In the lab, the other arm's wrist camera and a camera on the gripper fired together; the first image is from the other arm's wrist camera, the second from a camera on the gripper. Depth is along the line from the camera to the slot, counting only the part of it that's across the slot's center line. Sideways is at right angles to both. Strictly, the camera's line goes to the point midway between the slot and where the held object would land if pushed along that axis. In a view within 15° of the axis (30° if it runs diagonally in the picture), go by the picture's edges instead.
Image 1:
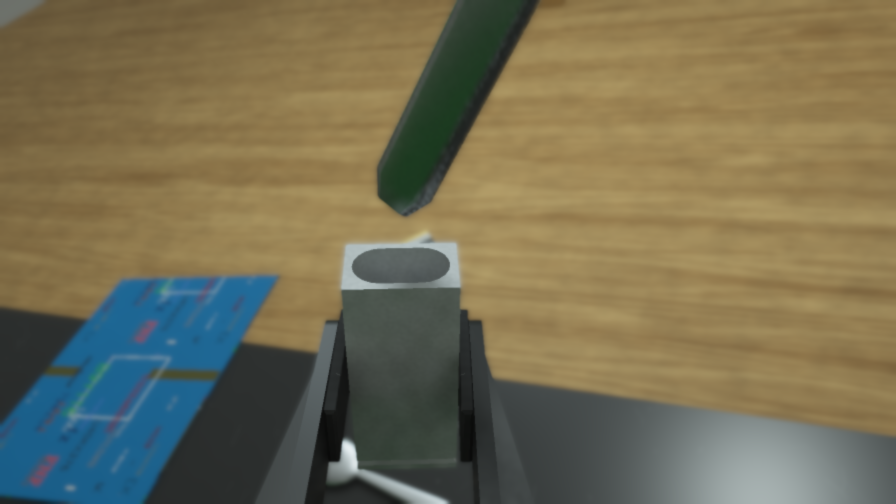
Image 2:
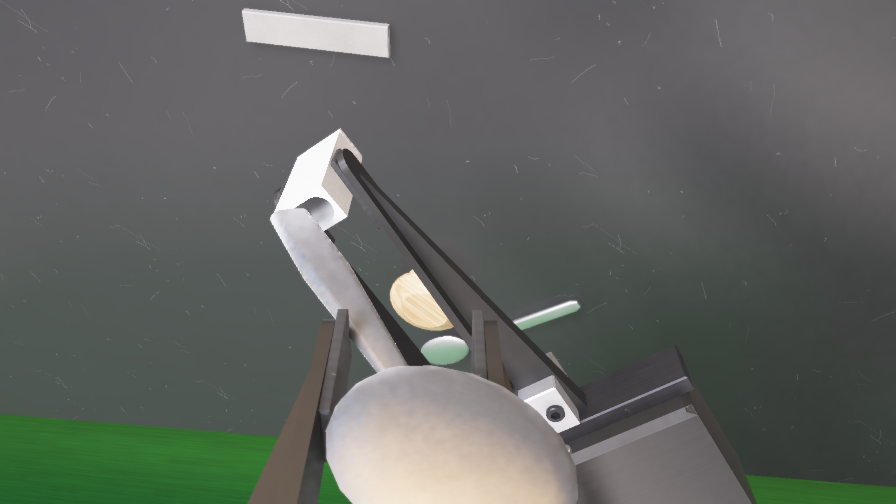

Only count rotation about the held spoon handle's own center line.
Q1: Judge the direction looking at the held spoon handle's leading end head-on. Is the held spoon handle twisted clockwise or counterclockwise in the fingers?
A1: Clockwise
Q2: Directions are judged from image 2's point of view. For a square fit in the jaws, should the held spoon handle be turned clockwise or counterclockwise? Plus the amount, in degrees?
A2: Clockwise, 2°
